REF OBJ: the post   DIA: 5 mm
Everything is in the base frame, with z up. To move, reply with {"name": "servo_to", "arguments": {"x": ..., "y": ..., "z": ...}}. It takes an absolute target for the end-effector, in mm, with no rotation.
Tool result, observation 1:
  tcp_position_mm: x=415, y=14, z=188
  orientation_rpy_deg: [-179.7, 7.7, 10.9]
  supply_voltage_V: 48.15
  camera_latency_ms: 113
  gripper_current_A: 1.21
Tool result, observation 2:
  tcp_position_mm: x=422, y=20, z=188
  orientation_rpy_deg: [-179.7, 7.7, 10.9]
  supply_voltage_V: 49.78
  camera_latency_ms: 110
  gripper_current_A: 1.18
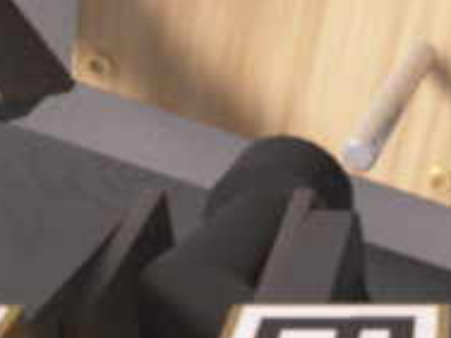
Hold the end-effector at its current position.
{"name": "servo_to", "arguments": {"x": 422, "y": 20, "z": 188}}
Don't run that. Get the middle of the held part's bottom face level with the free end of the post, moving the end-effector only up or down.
{"name": "servo_to", "arguments": {"x": 422, "y": 20, "z": 169}}
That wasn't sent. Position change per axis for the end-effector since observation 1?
x=7, y=6, z=0
